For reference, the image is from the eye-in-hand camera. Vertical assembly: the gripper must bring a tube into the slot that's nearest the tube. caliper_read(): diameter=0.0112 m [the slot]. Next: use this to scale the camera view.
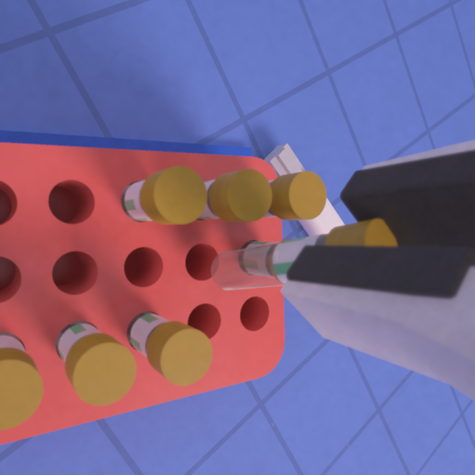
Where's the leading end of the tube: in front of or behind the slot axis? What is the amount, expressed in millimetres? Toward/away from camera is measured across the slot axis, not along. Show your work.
Tip at [224, 271], slot at [202, 262]
Gap along the axis ≈ 8.9 mm
Pushed straight in, it lands at [209, 268]
Its miss has a component of 8.3 px away from the viewer
Scale that way ≈ 2.98 px/mm
Offset = 8.3 / 2.98 = 2.8 mm
Answer: 2.8 mm behind
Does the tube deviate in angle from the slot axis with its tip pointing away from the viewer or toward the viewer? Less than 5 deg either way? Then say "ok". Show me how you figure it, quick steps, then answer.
Tip at [224, 271]
20 mm back along its center line: [276, 264]
If it were straight, that would be at [265, 278]
The difference has a component of 10.7 px away from the viewer
At about 3.33 px/mm, that's 10.7 / 3.33 = 3.2 mm
Its rear end leans asin(3.2 / 20) = 9° that way, so its tip points toward the viewer
Answer: toward
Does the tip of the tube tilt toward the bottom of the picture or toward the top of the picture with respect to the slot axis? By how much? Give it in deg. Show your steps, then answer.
Tip at [224, 271]
20 mm back along its center line: [276, 264]
If it were straight, that would be at [265, 278]
The difference has a component of 16.3 px toward the top of the picture
At about 4.1 px/mm, that's 16.3 / 4.1 = 4.0 mm
Its rear end leans asin(4.0 / 20) = 12° that way, so its tip points toward the bottom of the picture
Answer: 12 deg down
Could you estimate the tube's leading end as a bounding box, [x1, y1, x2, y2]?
[211, 254, 236, 288]
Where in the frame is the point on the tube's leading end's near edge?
[211, 268]
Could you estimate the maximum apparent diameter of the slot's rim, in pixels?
38
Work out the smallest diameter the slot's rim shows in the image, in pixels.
33
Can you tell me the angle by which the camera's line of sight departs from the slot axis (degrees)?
27
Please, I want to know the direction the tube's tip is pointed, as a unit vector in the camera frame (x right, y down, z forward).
[-0.66, 0.14, 0.74]
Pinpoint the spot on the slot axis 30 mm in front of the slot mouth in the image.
[259, 271]
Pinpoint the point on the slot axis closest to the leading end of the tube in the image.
[216, 264]
